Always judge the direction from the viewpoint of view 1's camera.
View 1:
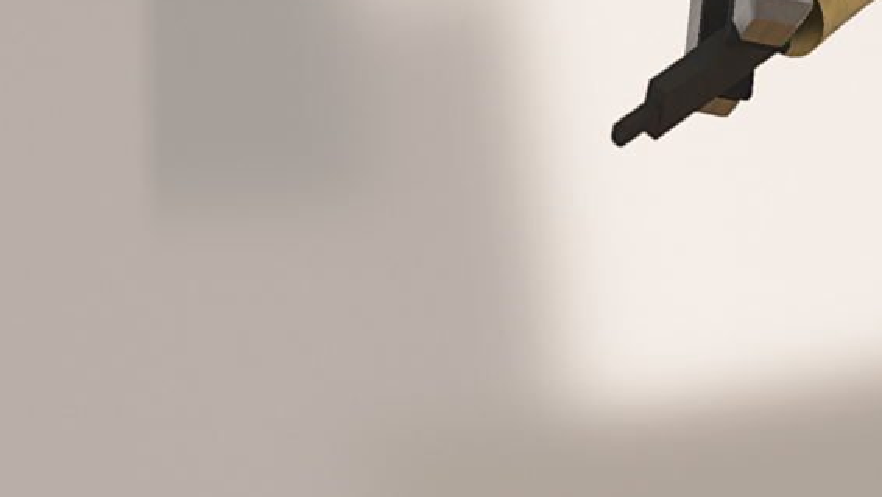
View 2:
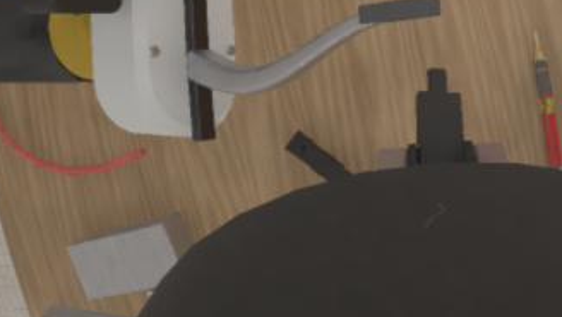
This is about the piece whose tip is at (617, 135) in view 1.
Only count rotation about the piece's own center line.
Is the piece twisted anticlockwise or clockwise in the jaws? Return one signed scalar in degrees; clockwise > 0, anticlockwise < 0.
-14
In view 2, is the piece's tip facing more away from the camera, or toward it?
Away
